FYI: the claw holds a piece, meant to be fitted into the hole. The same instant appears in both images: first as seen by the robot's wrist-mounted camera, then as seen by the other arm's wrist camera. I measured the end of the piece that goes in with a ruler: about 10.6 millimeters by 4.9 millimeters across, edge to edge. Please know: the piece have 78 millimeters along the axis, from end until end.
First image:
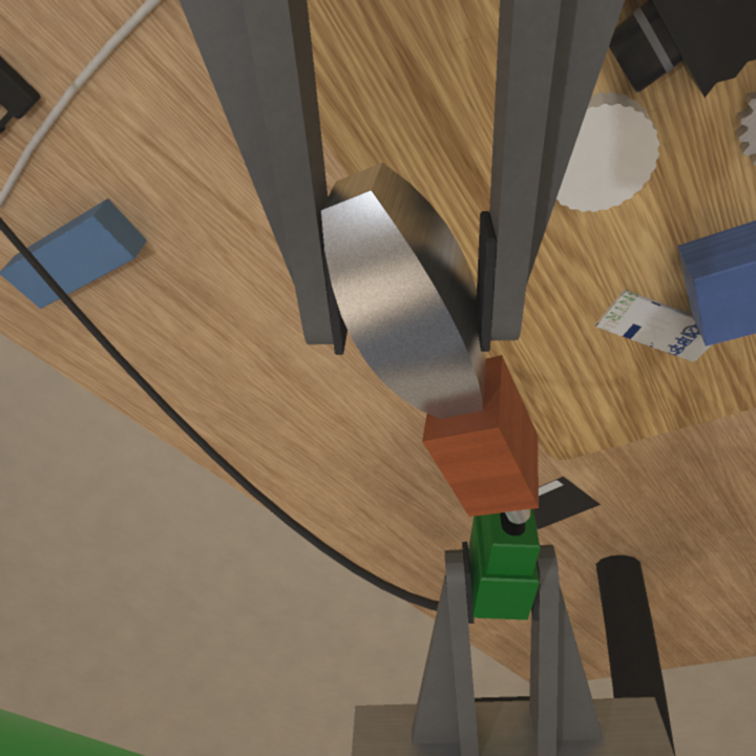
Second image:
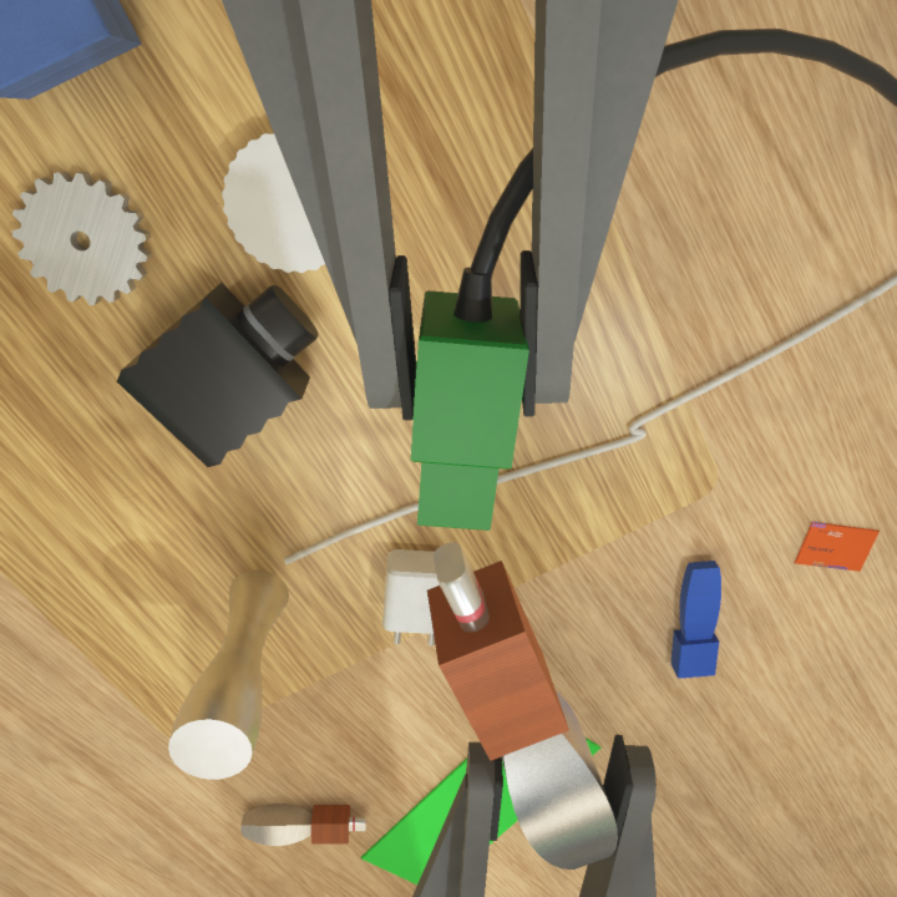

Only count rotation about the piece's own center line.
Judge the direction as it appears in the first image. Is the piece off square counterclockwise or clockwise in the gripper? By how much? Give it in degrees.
clockwise, 8°
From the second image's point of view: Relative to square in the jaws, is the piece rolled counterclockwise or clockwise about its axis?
counterclockwise
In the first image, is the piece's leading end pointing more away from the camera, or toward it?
away
